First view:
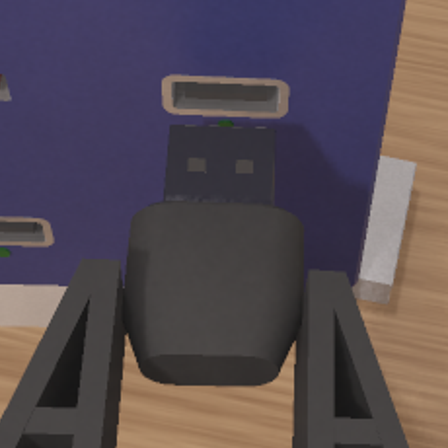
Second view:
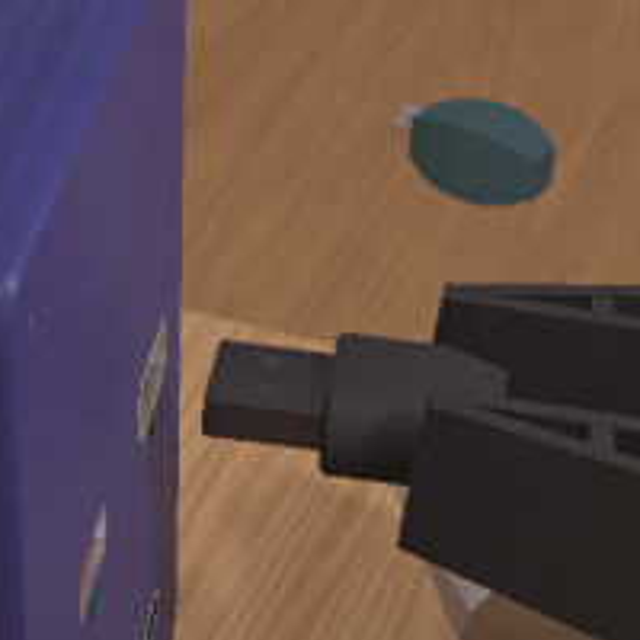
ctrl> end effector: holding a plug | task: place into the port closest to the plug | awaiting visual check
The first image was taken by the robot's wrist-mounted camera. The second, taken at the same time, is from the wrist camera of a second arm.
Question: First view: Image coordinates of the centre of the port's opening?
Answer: [225, 96]
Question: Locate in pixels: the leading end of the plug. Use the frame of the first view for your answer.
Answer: [223, 136]
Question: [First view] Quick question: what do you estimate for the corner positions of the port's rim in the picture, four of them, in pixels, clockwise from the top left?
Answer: [170, 80], [279, 85], [278, 112], [172, 108]
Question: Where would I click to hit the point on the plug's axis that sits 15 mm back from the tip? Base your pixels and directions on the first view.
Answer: [216, 248]
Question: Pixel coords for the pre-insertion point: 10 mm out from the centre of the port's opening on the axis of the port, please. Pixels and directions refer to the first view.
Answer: [221, 166]
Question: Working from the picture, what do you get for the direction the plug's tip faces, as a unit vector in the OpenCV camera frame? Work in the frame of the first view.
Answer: [-0.02, -0.84, 0.55]
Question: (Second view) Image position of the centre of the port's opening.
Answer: [152, 380]
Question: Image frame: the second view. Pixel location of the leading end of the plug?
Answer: [210, 386]
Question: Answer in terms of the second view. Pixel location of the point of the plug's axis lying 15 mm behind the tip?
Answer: [358, 405]
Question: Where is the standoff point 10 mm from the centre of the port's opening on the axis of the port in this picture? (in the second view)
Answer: [250, 393]
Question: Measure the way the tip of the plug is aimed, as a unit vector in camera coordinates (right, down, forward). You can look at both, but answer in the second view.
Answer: [-0.99, -0.12, -0.06]
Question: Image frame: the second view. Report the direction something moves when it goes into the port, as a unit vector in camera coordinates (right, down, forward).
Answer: [-0.99, -0.12, -0.06]
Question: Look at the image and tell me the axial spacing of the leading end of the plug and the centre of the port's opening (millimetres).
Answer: 6.0
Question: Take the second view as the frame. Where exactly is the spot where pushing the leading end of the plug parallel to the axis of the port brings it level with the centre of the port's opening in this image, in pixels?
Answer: [152, 379]
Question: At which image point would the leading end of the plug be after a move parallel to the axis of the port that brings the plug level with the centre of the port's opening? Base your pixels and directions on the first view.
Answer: [225, 96]
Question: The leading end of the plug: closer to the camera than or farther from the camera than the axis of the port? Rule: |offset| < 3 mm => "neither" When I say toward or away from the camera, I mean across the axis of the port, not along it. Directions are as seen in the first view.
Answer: neither
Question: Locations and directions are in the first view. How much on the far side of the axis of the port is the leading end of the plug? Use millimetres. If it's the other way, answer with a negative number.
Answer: -0.1
